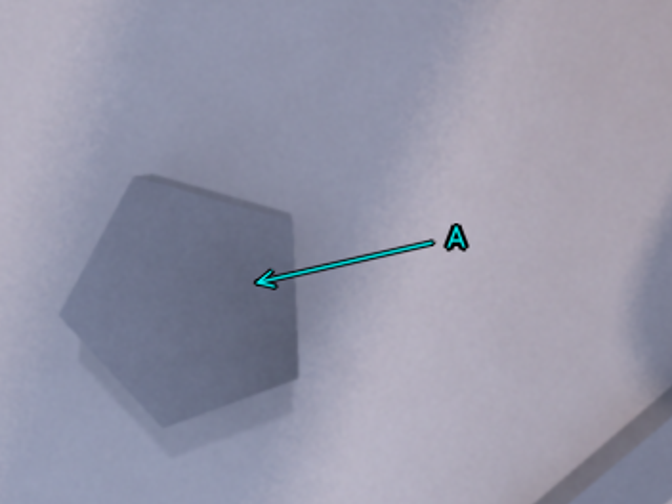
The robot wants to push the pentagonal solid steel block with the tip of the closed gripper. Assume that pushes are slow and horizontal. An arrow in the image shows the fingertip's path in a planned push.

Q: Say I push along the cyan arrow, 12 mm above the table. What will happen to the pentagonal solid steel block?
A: It slides along with almost no turn.
